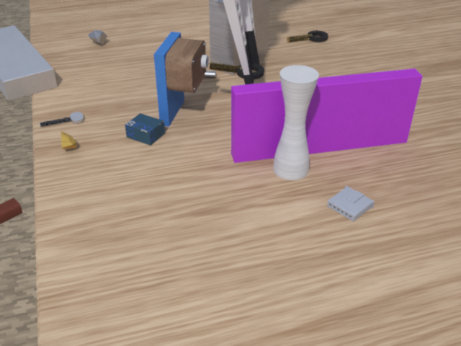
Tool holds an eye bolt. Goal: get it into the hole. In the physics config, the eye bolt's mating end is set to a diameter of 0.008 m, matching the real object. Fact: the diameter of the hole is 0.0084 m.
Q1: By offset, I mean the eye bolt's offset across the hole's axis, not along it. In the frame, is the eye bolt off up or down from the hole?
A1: down

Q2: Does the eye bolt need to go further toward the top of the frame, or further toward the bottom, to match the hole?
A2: Further toward the top
